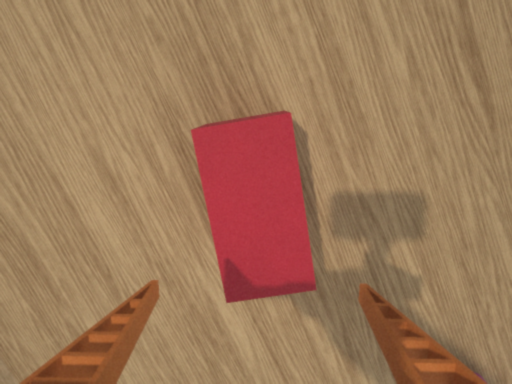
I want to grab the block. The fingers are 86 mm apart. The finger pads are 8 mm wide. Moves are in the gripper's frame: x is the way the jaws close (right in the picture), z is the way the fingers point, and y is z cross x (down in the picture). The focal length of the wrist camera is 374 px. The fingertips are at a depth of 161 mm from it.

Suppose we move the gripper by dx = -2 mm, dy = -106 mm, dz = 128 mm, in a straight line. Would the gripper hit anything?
No
